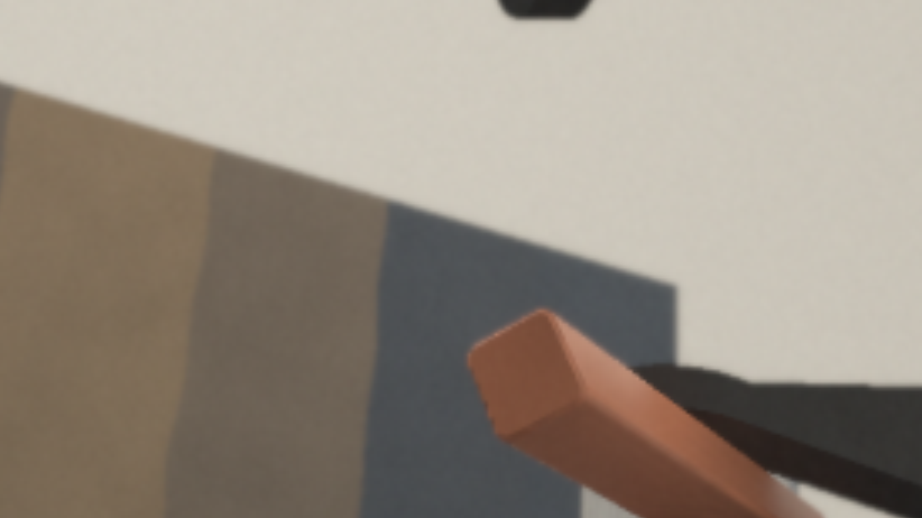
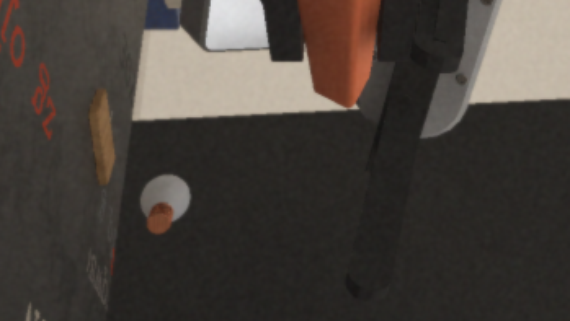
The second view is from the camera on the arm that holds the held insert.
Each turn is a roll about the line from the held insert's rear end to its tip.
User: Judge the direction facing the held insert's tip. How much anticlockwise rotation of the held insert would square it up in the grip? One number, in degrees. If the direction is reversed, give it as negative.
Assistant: -27
